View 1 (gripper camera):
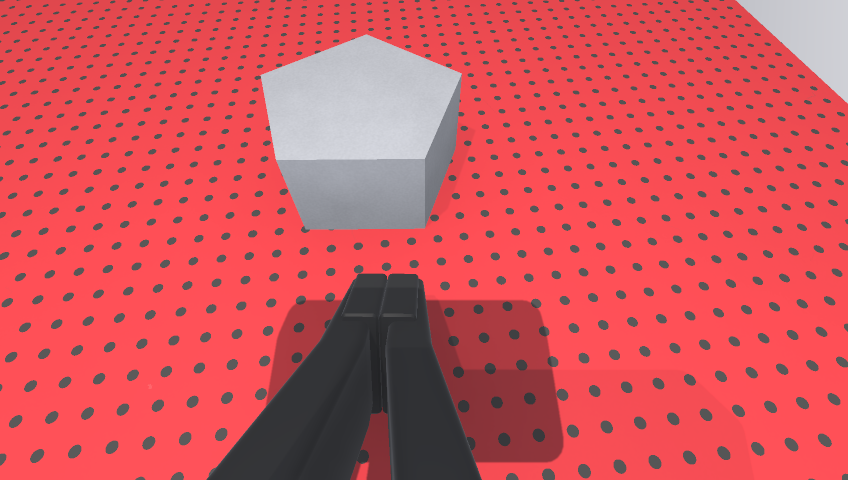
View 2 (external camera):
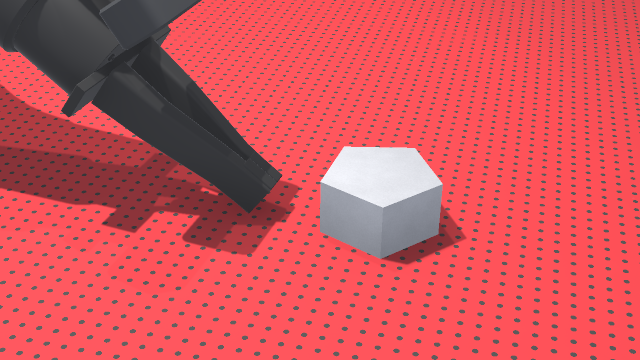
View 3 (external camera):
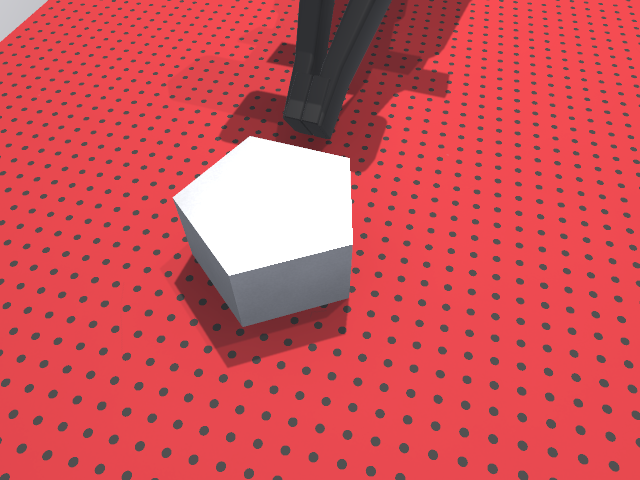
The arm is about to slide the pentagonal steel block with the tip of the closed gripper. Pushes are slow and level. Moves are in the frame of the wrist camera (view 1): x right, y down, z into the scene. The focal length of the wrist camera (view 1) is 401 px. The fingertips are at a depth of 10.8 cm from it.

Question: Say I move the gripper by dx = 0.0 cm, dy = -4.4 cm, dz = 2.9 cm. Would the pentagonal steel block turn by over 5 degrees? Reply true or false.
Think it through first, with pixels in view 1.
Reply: The push goes from (388, 317) to (395, 173).
In view 1, it goes mostly up.
The center of mass is at (365, 135). Projected to the push's height, it's at (367, 148).
The push's line passes right of the center of mass.
Pushing up, right of the center of mass, turns it counterclockwise.
Answer: true
